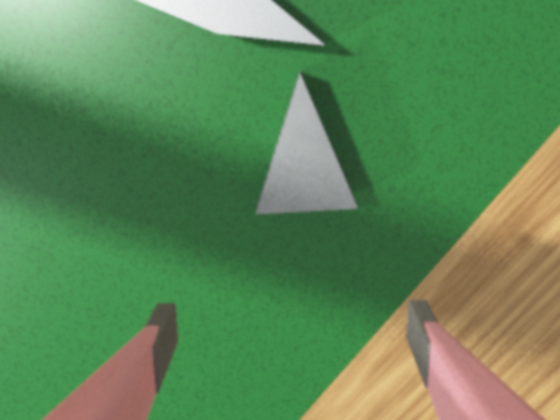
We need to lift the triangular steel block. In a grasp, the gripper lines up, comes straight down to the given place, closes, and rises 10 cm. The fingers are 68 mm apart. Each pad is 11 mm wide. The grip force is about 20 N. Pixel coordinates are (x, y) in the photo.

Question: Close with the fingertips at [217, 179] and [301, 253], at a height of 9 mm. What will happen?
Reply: A finger catches its edge, and pushes it aside.
